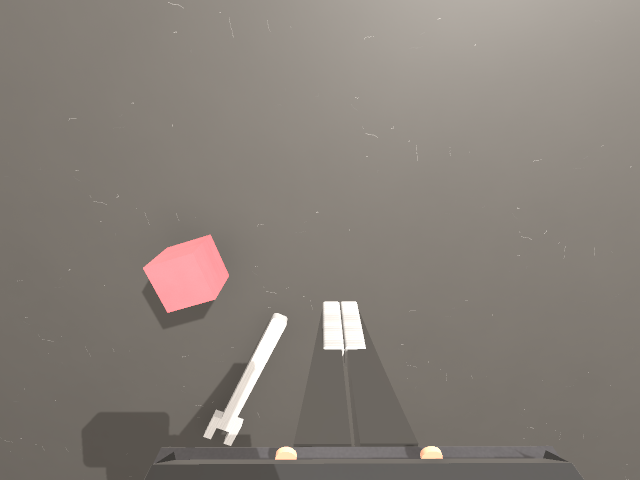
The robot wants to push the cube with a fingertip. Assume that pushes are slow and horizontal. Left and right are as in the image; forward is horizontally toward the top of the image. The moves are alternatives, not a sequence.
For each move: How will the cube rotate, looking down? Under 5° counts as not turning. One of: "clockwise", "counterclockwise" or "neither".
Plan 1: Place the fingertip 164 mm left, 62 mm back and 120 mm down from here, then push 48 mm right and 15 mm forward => counterclockwise
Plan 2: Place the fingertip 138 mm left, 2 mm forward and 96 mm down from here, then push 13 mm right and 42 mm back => counterclockwise
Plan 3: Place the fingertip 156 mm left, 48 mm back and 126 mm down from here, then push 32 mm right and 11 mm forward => neither
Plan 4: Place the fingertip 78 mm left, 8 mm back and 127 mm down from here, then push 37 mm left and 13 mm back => counterclockwise
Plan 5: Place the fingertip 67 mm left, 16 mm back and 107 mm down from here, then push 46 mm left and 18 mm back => neither
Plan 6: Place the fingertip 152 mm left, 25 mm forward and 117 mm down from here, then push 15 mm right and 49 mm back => counterclockwise
